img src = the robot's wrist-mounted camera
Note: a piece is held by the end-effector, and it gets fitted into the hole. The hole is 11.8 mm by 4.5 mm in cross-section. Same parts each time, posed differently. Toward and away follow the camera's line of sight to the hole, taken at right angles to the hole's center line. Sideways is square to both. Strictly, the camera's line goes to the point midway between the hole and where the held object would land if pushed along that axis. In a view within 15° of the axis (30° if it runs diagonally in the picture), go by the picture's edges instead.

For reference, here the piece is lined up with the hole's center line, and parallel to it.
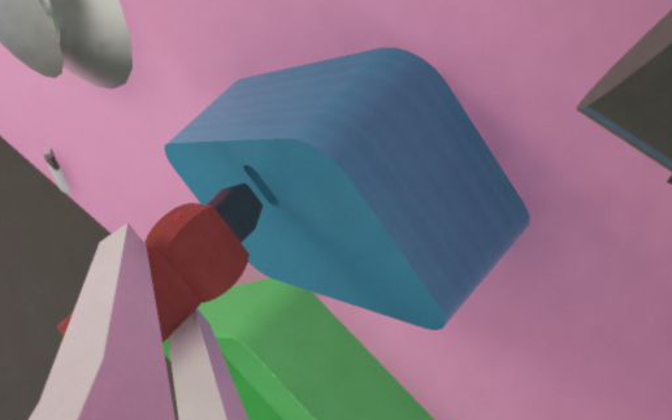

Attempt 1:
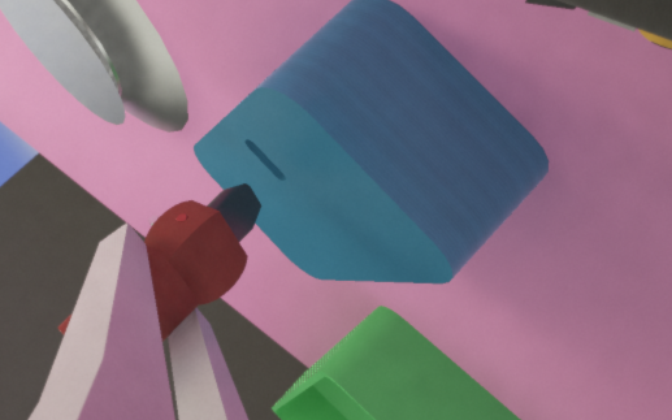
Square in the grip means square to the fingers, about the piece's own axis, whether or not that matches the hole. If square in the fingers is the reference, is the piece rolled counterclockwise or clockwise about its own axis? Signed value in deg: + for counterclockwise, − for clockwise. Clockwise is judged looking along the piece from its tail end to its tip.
-13
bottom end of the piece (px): (252, 195)
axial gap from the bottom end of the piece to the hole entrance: 7.1 mm

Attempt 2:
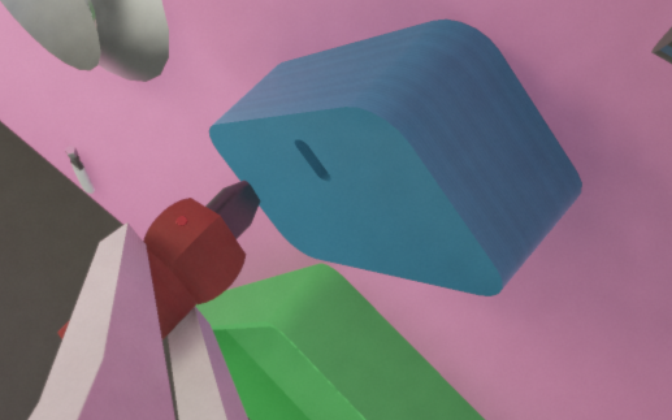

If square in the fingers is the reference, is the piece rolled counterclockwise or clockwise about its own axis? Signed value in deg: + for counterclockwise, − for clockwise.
-22

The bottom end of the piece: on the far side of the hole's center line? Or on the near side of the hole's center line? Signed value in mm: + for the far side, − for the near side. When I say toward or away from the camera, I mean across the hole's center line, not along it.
-3.0

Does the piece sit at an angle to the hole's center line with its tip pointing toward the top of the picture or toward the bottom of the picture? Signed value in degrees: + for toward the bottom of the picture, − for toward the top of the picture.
-1
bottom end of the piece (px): (252, 191)
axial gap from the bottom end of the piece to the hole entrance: 15.9 mm

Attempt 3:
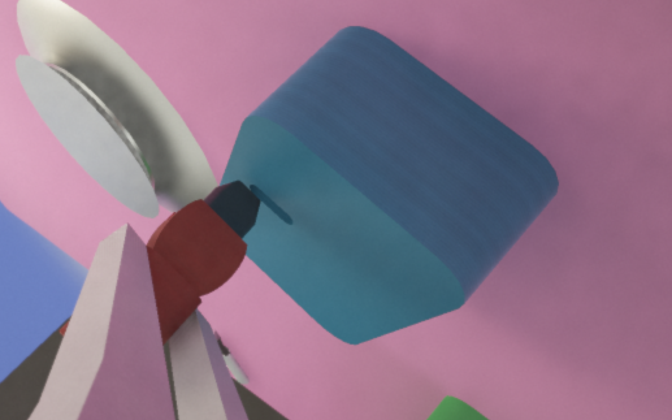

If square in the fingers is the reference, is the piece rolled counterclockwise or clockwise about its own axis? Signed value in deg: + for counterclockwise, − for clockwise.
17

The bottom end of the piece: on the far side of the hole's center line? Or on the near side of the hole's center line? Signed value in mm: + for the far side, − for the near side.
0.4

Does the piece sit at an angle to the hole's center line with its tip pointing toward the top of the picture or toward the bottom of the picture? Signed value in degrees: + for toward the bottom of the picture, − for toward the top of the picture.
-2
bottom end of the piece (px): (248, 191)
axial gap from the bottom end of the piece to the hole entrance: 1.2 mm

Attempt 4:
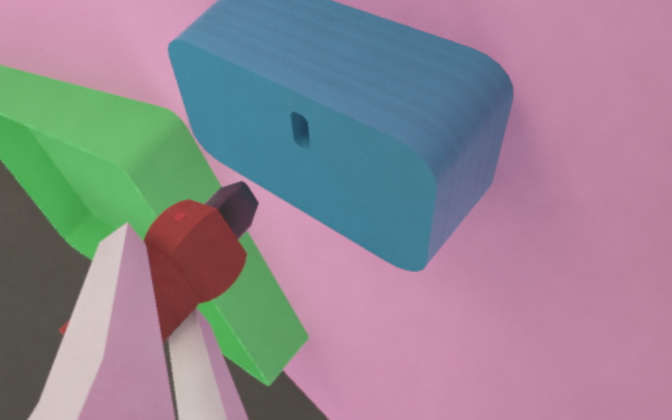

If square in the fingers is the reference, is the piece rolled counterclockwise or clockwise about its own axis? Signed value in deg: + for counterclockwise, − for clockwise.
-11

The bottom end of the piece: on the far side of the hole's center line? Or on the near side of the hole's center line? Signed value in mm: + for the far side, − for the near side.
1.0

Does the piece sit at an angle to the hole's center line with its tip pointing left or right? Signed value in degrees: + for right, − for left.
0
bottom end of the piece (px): (249, 192)
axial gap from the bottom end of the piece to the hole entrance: 18.2 mm

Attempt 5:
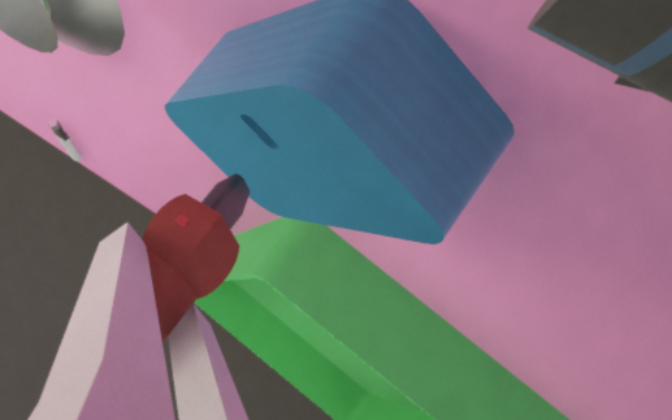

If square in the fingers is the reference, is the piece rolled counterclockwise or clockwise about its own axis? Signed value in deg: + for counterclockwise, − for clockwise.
-32

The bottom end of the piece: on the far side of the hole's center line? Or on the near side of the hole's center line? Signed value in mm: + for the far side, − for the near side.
-5.8

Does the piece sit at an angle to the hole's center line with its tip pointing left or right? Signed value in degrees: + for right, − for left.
1
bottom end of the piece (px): (242, 183)
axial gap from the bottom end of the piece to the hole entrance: 13.5 mm

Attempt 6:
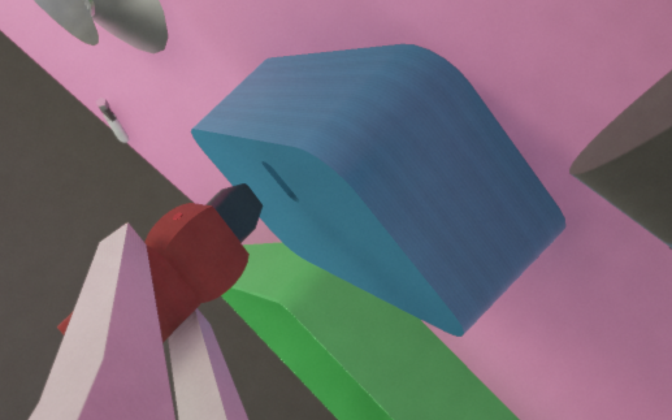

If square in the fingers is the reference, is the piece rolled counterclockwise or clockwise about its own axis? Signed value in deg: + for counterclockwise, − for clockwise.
0

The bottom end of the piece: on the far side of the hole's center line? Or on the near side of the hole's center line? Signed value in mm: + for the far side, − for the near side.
2.6
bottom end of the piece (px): (252, 195)
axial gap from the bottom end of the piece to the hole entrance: 5.5 mm
